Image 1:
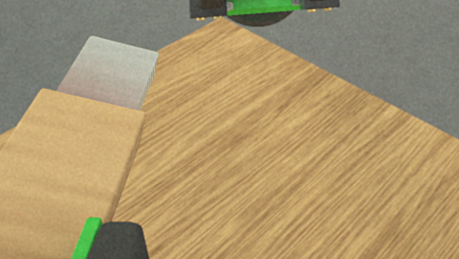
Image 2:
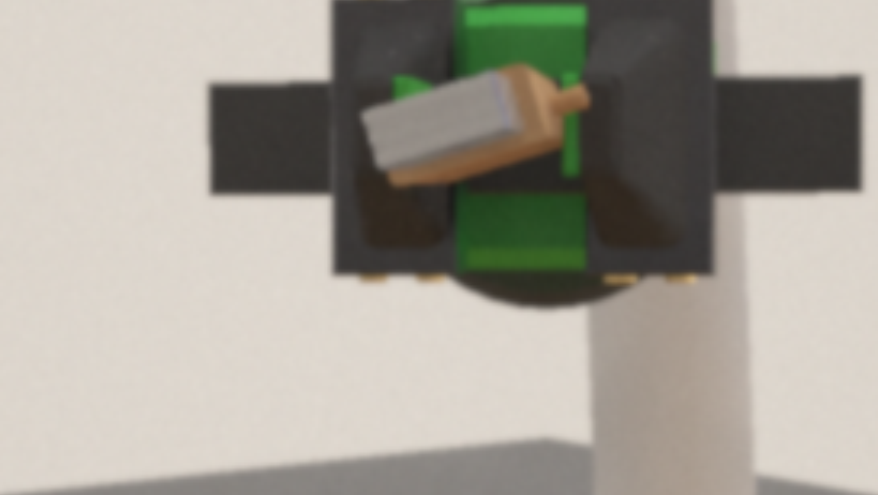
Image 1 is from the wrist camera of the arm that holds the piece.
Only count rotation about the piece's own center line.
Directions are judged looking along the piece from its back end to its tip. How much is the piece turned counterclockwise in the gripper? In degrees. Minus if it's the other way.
-17.0
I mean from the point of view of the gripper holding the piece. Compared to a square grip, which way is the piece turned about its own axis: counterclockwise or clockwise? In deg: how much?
clockwise, 17.0°
